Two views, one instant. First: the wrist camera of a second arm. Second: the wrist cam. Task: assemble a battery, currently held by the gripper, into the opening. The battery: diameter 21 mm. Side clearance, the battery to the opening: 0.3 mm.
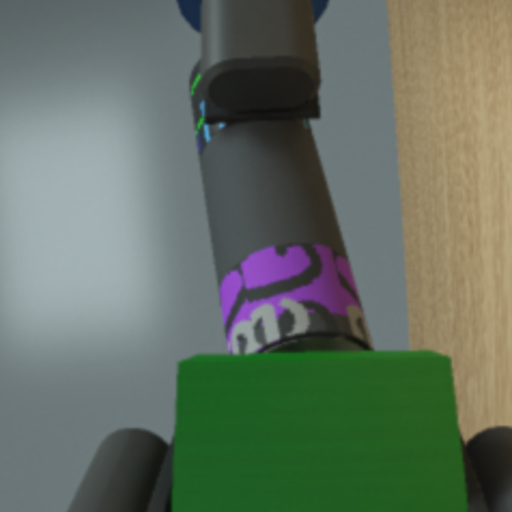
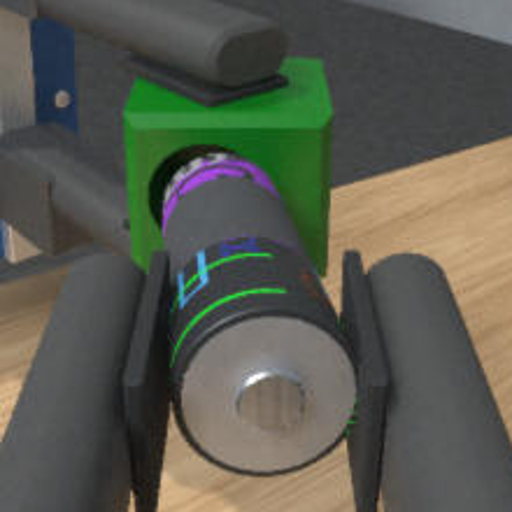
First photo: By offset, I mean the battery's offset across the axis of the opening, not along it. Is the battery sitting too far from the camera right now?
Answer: Yes
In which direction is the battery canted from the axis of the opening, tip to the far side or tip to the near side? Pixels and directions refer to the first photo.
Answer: near side
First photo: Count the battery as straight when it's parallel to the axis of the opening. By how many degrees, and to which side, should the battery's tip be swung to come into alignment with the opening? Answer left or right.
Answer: 9 degrees, left
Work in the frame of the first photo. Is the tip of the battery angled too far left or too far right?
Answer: Too far right
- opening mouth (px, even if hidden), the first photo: (304, 394)
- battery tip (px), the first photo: (305, 376)
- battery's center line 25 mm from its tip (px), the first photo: (277, 247)
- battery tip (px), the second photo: (221, 210)
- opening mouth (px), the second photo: (205, 198)
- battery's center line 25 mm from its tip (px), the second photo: (233, 257)
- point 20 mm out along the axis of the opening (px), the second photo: (199, 250)
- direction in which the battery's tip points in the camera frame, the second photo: [-0.11, -0.26, 0.96]
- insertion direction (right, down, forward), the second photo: [0.00, -0.40, 0.91]
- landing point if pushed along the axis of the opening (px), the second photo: (222, 200)
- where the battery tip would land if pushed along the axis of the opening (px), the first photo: (306, 403)
